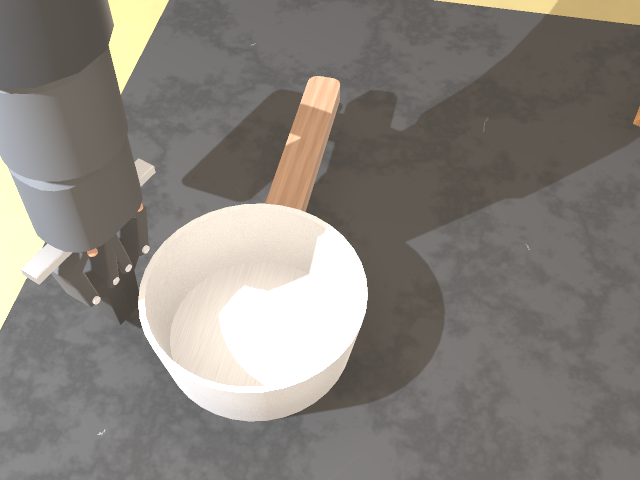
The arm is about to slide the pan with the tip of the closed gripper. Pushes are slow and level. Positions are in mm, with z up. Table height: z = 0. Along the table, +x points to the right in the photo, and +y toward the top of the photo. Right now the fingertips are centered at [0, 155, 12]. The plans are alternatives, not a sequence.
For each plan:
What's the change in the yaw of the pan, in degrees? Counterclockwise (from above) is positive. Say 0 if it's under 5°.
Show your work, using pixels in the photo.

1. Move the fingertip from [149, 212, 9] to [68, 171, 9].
Center of mass: [261, 305]
Path: [373, 234] to [239, 289]
Looking along the push, its line passes 22 mm right of the center of mass.
Pushing on the right turns it counterclockwise.
Answer: 24

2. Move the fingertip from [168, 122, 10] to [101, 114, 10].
Center of mass: [261, 305]
Path: [413, 359] to [294, 372]
Looking along the push, its line passes 42 mm left of the center of mass.
Pushing on the left turns it clockwise.
Answer: -27
